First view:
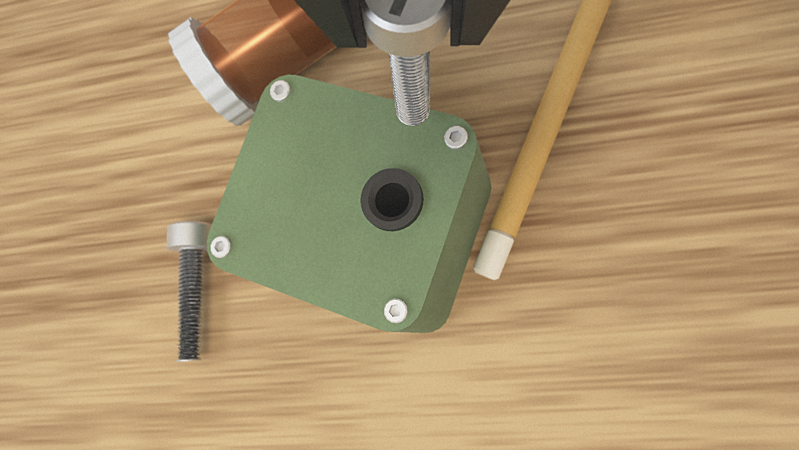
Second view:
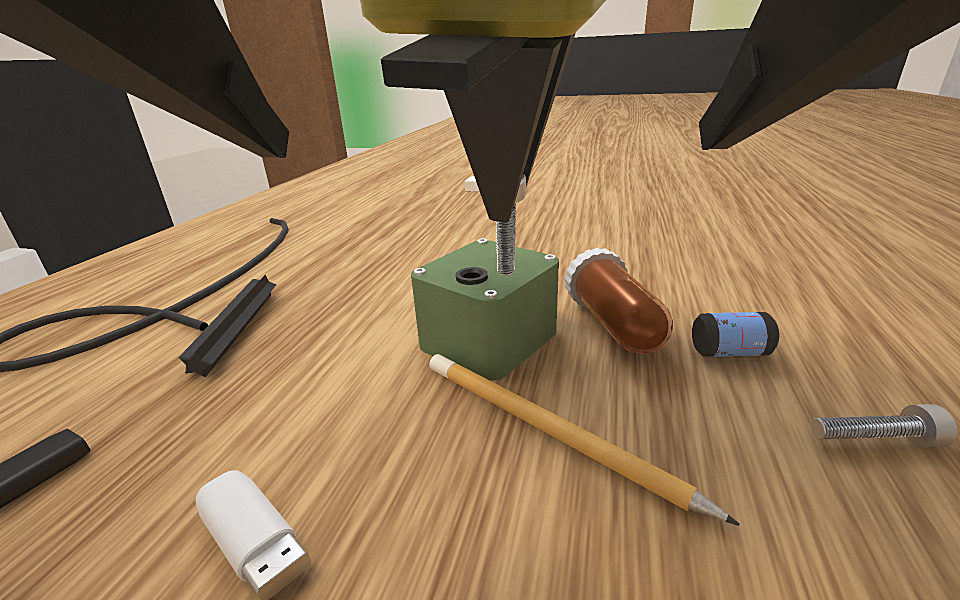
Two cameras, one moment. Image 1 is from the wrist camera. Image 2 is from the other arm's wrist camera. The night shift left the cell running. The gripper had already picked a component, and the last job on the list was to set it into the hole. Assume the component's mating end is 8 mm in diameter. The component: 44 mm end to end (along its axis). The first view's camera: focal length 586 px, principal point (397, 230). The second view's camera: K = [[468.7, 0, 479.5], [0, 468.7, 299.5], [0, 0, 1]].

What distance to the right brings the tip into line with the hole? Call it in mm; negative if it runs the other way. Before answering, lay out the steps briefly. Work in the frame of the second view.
Tip at (505, 270), hole at (471, 273)
Gap along the axis ≈ 6.5 mm
Pushed straight in, it lands at (506, 283)
Its miss has a component of 34.1 px to the right
Scale that way ≈ 2.18 px/mm
Offset = 34.1 / 2.18 = 15.6 mm
Final answer: -15.6
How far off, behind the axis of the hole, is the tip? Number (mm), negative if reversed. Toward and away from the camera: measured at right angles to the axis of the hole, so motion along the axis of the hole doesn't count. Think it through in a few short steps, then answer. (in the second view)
The second view: tip at (505, 270), hole at (471, 273)
The first view: tip at (413, 111), hole at (390, 198)
Let g be the gap along the axis, d the offset away from the second view's camera, and s the offset to the right in the second view
s ≈ 15.7 mm
In the second view it looks 0.4 mm out along the axis: 0.91 g + 0.41 d - 0.02 s = 0.4
In the first view it looks -18.5 mm across the axis (down is positive): 0.89 d - 0.46 s = -18.5
Solving: g = 6.5 mm, d = -12.7 mm
Final answer: -12.7
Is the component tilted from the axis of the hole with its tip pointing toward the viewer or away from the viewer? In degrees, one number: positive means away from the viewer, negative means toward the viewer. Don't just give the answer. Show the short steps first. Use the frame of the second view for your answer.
Tip at (505, 270)
20 mm back along its center line: (506, 231)
If it were straight, that would be at (505, 227)
The difference has a component of 3.2 px toward the viewer
At about 0.8 px/mm, that's 3.2 / 0.8 = 4.0 mm
Its tail end leans asin(4.0 / 20) = 12° that way, so its tip points away from the viewer
Final answer: 12
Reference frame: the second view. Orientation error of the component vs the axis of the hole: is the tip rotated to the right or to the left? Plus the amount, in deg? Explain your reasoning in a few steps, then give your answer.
Tip at (505, 270)
20 mm back along its center line: (506, 231)
If it were straight, that would be at (505, 227)
The difference has a component of 0.4 px to the right
At about 2.4 px/mm, that's 0.4 / 2.4 = 0.2 mm
Its tail end leans asin(0.2 / 20) = 1° that way, so its tip points to the left
Final answer: left, 1°
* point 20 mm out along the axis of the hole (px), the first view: (366, 176)
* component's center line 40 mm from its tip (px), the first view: (406, 4)
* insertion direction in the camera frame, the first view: [0.24, 0.18, 0.96]
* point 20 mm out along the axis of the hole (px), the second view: (469, 233)
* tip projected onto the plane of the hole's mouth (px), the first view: (418, 121)
